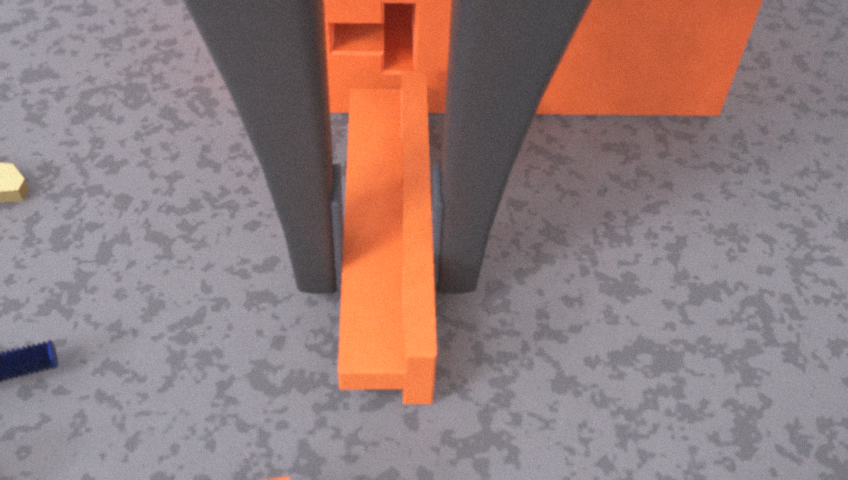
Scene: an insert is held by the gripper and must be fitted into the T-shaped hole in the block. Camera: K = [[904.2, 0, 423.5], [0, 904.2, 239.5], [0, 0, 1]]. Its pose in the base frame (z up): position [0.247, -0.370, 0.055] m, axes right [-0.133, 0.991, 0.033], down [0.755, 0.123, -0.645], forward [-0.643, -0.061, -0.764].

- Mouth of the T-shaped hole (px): (373,39)
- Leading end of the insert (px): (387,98)
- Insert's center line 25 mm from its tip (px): (387,213)
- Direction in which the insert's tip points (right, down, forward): [-0.02, -0.77, 0.64]
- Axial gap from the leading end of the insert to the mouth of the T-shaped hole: 0.0040 m
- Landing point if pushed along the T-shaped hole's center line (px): (387,82)
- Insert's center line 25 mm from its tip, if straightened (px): (387,212)

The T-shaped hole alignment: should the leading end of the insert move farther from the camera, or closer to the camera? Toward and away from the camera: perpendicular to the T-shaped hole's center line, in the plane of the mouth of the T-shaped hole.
Closer

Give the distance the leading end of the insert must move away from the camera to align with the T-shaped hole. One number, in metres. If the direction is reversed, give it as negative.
-0.0086

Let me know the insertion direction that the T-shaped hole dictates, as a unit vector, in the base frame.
[-0.99, -0.16, 0.00]

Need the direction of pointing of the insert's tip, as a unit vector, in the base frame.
[-0.99, -0.16, 0.01]

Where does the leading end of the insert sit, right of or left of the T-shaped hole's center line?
Right

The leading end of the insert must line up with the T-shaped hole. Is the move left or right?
Left

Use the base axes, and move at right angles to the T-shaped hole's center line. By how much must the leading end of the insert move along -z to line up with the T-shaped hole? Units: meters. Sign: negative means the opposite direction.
-0.0086

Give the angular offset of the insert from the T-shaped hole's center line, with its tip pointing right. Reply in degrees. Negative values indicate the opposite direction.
0

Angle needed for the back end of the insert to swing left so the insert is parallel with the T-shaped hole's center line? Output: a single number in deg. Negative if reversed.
0

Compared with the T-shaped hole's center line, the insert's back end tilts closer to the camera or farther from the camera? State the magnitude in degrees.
1° farther
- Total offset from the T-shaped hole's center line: 0.0089 m
